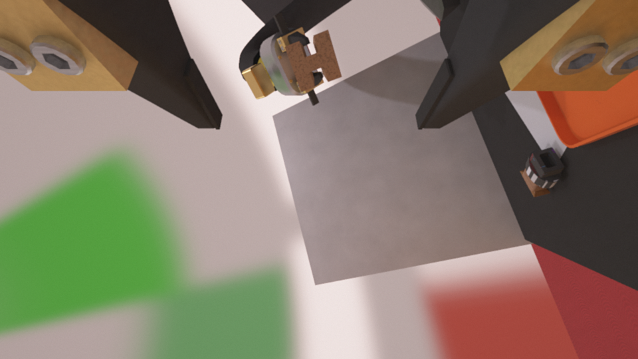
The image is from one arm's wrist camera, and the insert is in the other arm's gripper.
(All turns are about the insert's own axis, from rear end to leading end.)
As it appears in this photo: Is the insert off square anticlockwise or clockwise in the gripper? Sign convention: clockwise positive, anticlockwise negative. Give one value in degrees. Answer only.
4.1
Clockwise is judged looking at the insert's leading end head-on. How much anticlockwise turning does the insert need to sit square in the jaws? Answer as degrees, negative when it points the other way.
4.1
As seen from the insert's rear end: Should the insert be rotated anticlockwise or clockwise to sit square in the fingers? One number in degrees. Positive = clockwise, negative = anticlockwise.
4.1
